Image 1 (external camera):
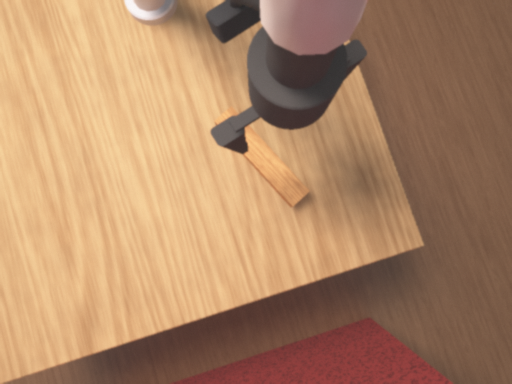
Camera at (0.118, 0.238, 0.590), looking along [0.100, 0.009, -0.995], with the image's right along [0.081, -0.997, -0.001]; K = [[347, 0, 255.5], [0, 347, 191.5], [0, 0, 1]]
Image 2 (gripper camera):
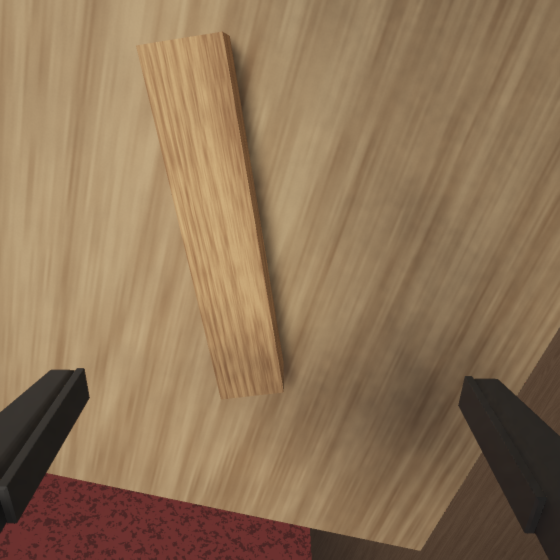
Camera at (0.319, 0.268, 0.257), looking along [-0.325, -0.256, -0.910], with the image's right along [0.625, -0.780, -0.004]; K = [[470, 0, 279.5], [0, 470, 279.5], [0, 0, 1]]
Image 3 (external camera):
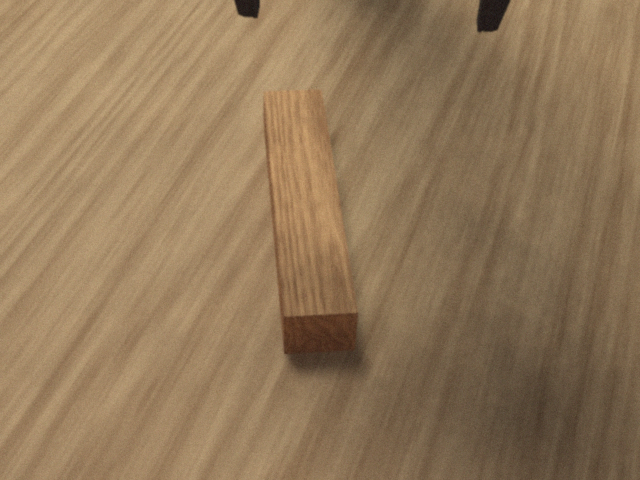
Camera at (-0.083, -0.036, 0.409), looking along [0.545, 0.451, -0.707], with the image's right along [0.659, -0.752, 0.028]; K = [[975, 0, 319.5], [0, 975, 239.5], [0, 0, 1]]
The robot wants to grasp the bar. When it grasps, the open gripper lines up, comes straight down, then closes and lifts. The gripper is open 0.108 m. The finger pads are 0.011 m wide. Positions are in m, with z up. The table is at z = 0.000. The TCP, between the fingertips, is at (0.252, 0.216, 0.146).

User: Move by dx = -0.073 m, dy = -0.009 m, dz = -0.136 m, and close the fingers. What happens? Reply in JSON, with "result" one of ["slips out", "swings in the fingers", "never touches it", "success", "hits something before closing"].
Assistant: {"result": "success"}
